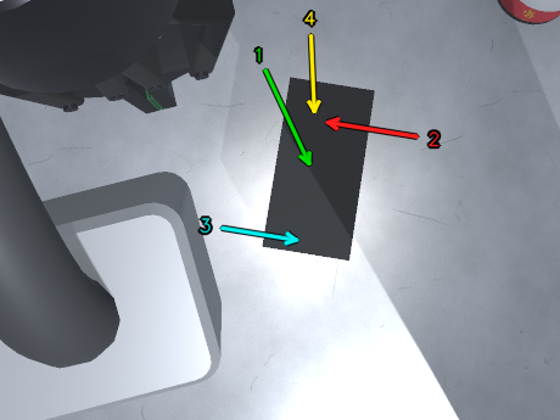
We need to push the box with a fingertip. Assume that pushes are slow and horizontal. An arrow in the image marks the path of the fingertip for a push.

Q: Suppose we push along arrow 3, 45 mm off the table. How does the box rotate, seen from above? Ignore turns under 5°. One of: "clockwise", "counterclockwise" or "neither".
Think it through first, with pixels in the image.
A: The push goes from (222, 228) to (296, 240).
In the image, it goes mostly right.
The center of mass is at (316, 174).
The push's line passes below the center of mass.
Pushing right, below the center of mass, turns it counterclockwise.
Answer: counterclockwise
